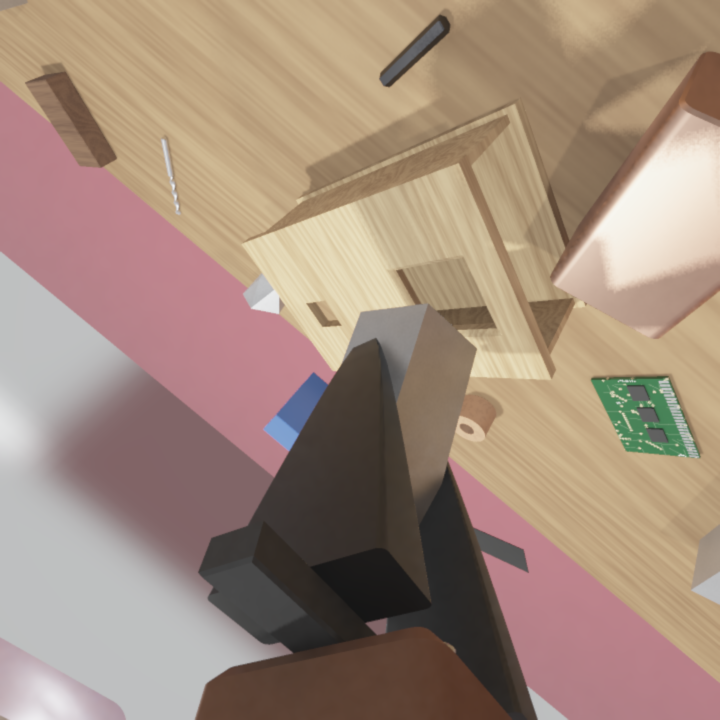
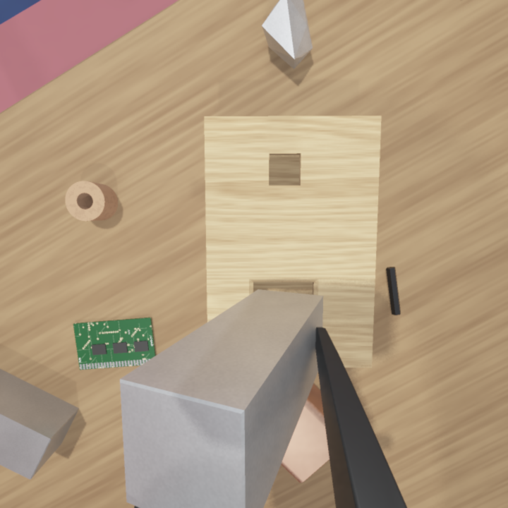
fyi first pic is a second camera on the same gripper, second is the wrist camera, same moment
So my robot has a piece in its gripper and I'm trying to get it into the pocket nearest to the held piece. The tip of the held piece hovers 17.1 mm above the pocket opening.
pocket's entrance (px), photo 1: (442, 301)
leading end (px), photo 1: (418, 328)
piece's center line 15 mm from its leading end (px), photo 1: (406, 368)
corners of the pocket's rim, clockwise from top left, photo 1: (393, 273), (461, 260), (494, 331), (427, 334)
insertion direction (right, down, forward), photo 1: [0.54, -0.67, 0.51]
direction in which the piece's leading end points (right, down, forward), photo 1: [0.32, -0.89, 0.33]
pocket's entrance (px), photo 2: (283, 312)
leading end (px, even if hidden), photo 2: (289, 324)
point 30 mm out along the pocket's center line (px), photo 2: (288, 335)
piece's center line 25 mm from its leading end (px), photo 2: (271, 346)
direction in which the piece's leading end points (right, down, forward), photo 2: [0.37, -0.11, 0.92]
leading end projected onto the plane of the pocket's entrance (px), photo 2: (286, 312)
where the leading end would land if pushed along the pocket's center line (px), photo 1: (441, 298)
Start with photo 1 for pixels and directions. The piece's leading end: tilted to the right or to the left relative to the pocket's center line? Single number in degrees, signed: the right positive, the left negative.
-17.2
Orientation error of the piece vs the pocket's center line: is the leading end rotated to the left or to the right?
left
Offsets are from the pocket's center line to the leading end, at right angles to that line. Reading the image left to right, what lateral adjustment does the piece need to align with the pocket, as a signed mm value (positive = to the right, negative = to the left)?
+1.1 mm
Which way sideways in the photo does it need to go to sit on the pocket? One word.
right
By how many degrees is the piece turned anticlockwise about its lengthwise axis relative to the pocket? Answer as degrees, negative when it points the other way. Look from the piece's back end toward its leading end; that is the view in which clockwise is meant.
0.0
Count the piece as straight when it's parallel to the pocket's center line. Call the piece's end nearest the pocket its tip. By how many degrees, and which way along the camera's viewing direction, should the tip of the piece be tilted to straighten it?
12.1° away from the camera
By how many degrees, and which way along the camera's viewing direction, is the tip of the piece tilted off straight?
12.1° toward the camera
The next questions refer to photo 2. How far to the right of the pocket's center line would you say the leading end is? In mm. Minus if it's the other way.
1.4
